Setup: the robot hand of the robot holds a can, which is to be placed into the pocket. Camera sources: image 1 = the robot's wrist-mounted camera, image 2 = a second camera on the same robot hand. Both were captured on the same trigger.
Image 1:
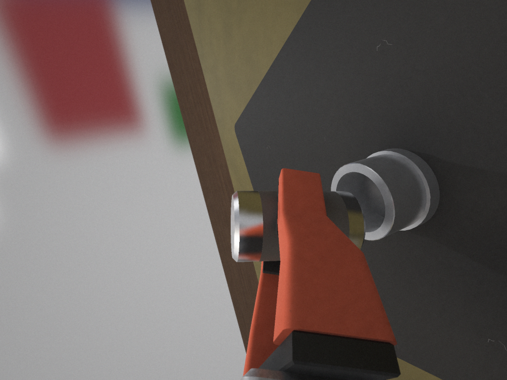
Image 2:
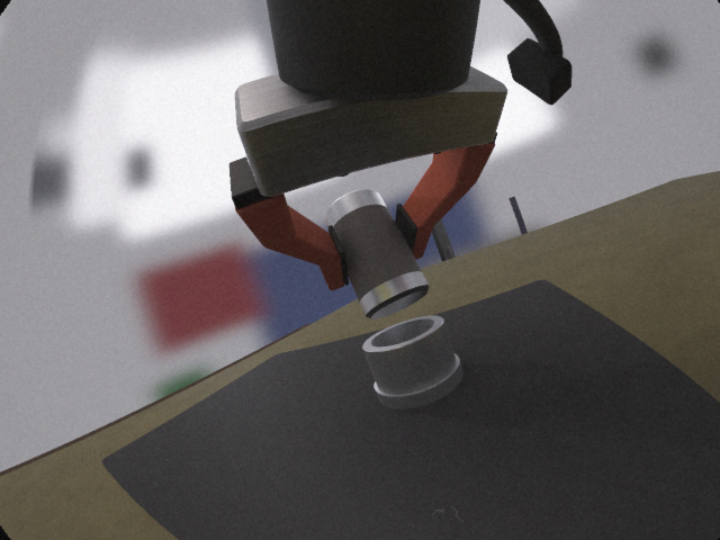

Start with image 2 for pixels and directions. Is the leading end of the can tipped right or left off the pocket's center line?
right
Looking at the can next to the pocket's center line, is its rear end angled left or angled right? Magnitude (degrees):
left, 6°
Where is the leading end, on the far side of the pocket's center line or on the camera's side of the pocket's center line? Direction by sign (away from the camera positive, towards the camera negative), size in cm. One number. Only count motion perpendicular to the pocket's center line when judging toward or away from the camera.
-1.02
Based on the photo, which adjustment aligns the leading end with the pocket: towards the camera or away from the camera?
away
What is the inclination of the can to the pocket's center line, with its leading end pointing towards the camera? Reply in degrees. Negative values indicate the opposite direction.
+20
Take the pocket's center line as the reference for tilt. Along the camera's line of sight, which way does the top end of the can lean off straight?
Away from the camera
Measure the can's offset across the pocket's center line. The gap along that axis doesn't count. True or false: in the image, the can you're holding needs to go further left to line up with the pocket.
True
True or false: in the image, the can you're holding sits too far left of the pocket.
False
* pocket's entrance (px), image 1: (358, 202)
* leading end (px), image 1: (348, 224)
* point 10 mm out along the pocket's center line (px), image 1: (345, 207)
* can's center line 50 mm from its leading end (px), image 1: (257, 225)
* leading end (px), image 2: (399, 305)
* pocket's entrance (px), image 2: (402, 332)
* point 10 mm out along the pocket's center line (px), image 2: (396, 315)
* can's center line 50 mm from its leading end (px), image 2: (361, 225)
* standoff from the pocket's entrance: 1.64 cm
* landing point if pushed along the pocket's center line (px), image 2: (409, 334)
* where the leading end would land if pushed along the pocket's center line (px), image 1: (370, 215)
